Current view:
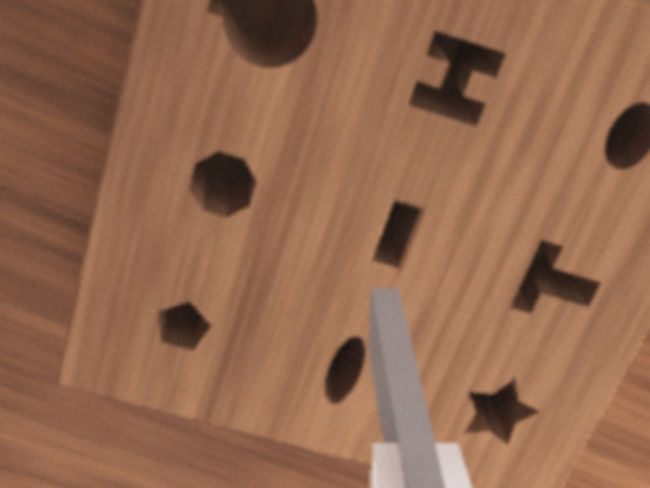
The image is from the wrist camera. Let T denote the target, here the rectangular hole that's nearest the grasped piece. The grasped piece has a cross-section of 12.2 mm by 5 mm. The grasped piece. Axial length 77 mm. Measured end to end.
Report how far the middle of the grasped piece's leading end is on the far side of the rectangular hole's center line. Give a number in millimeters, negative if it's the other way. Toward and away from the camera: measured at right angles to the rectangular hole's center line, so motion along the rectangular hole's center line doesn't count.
8.0
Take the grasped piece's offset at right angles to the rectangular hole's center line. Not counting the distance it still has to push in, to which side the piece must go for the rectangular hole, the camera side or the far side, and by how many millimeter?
To the camera side, 8.0 mm.
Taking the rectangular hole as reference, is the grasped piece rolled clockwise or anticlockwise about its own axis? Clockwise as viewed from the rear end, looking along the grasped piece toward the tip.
anticlockwise
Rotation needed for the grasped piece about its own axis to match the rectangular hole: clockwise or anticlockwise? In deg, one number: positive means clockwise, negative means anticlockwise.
17
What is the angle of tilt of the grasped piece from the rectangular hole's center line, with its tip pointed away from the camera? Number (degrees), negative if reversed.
0
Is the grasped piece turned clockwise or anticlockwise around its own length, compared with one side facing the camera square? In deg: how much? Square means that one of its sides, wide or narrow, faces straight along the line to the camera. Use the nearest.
13° clockwise
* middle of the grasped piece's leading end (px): (383, 318)
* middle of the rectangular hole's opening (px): (396, 236)
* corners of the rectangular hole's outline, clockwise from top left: (394, 201), (421, 209), (398, 269), (371, 261)
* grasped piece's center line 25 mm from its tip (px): (395, 384)
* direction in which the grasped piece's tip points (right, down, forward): [-0.01, -0.53, 0.85]
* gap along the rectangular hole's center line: 17.6 mm
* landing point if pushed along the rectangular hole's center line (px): (375, 279)
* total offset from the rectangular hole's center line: 9.8 mm
